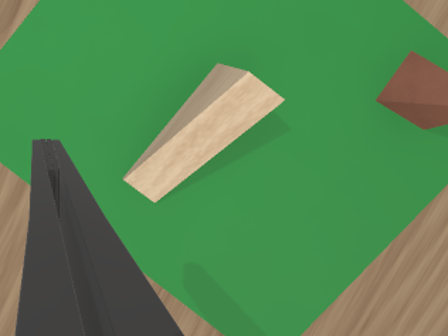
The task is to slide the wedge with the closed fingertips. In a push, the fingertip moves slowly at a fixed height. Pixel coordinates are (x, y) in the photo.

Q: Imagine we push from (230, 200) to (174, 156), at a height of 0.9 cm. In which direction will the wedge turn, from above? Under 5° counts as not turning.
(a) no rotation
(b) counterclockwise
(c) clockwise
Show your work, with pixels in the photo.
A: In the photo, it goes mostly left.
The center of mass is at (207, 121). Projected to the push's height, it's at (203, 119).
The push's line passes below the center of mass.
Pushing left, below the center of mass, turns it clockwise.
Answer: c
